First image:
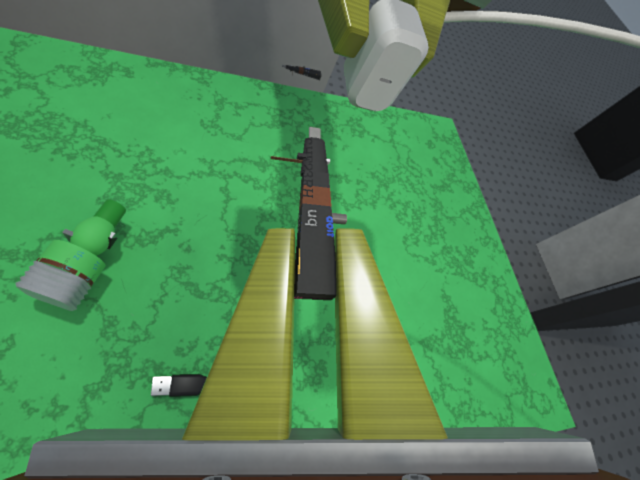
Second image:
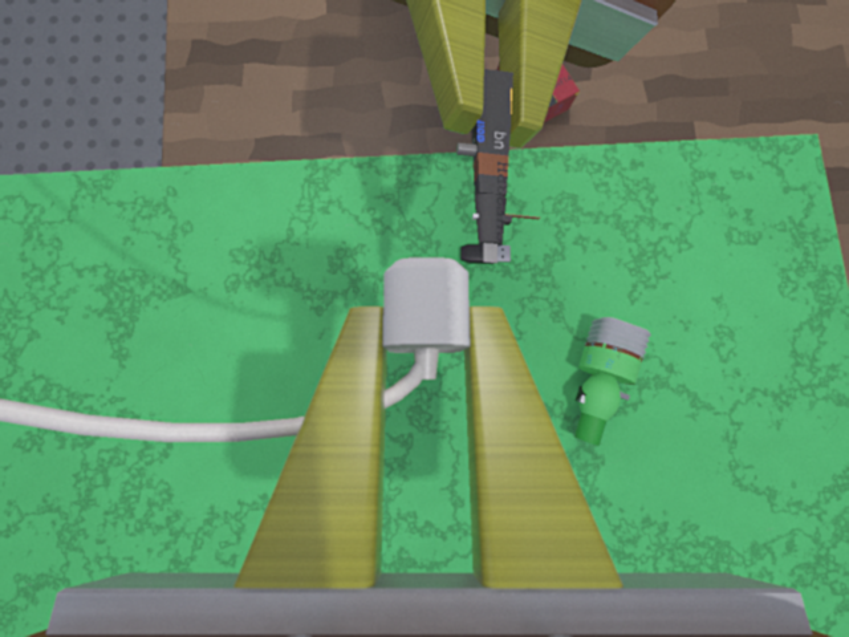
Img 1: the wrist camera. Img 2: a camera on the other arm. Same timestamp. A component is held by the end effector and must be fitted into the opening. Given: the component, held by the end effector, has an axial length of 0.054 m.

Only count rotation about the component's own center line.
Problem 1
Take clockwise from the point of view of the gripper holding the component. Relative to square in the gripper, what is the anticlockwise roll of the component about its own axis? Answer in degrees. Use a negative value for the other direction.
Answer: -12

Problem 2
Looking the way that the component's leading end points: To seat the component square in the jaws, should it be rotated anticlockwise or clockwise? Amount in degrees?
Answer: Anticlockwise, 12°

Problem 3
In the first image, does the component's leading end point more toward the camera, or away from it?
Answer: Away
